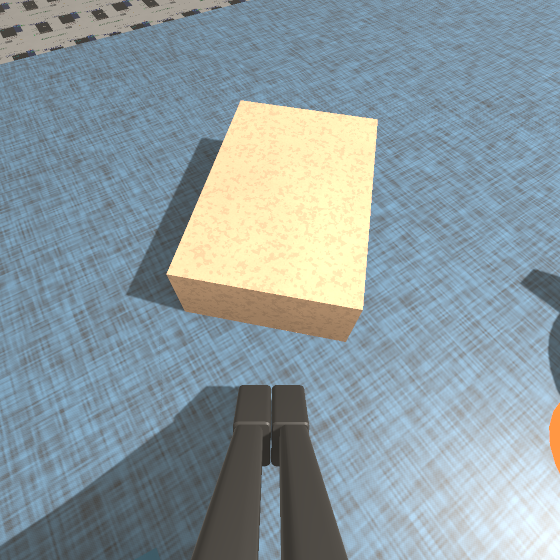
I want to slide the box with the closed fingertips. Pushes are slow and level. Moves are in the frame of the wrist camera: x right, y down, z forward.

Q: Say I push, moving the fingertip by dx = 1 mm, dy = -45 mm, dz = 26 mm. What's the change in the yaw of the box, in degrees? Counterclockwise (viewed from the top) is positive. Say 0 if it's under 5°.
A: 0

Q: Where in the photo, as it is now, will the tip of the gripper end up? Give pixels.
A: (274, 277)
